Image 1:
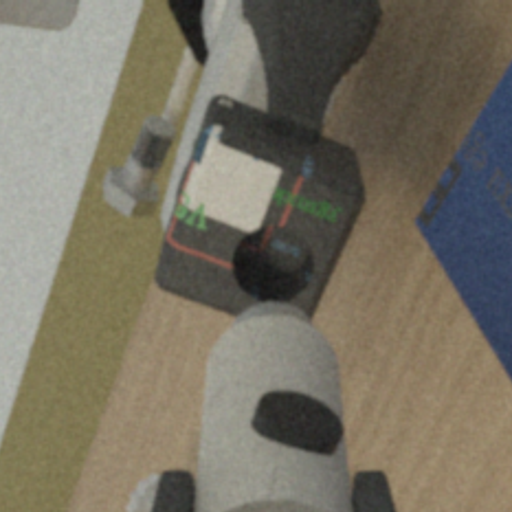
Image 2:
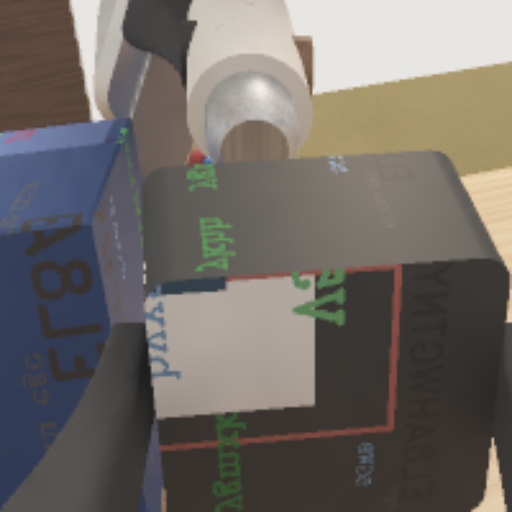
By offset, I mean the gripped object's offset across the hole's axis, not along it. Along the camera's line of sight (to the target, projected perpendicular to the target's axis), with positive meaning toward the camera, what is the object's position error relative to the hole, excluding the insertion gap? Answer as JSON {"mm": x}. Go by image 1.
{"mm": 5}
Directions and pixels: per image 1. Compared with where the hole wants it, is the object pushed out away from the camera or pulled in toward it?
Pulled in
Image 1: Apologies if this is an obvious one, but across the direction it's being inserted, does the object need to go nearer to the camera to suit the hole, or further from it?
further
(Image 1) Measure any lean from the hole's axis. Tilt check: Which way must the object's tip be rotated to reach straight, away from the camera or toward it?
The tip must be rotated 2° away from the camera.
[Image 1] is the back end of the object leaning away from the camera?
yes
